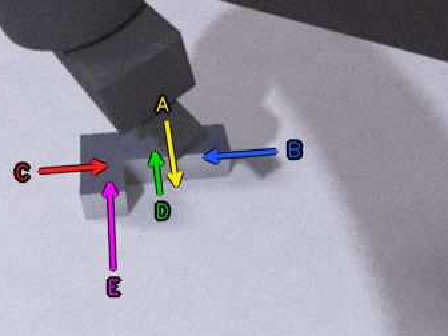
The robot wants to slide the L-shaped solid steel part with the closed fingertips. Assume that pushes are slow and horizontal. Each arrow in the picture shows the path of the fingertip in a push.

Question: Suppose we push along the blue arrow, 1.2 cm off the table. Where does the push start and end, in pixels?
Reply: From (275, 151) to (206, 157)

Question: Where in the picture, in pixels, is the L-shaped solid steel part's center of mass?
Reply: (144, 162)

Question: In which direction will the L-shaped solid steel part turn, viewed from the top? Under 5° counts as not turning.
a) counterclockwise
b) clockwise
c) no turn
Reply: c
